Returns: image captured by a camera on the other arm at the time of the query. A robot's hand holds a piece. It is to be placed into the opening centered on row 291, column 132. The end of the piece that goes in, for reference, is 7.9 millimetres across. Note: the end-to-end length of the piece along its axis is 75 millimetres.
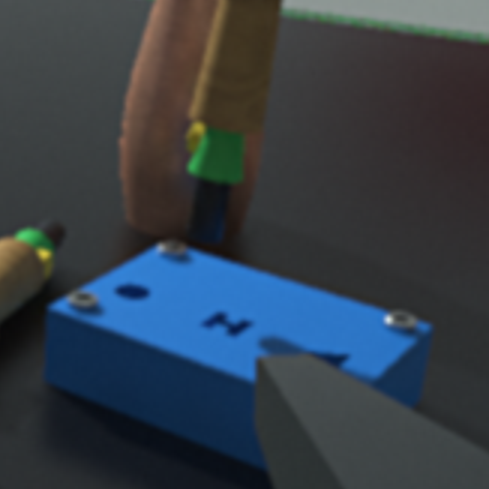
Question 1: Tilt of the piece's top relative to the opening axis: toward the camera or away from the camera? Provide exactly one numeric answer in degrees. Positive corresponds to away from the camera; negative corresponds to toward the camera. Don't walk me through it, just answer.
6
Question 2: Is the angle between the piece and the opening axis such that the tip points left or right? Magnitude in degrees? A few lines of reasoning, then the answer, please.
Tip at (202, 237)
50 mm back along its center line: (249, 9)
If it were straight, that would be at (226, 10)
The difference has a component of 23.9 px right
At about 4.91 px/mm, that's 23.9 / 4.91 = 4.9 mm
Its top leans asin(4.9 / 50) = 6° that way, so its tip points left
Answer: Left, 6°
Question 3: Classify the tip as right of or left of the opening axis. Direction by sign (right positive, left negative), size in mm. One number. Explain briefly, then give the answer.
Tip at (202, 237), opening at (132, 291)
Gap along the axis ≈ 15.5 mm
Pushed straight in, it lands at (196, 301)
Its miss has a component of 64.0 px right
Scale that way ≈ 4.5 px/mm
Offset = 64.0 / 4.5 = 14.2 mm
Answer: 14.2
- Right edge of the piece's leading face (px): (220, 240)
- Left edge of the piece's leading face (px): (185, 233)
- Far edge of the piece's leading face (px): (202, 232)
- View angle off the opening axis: 65°
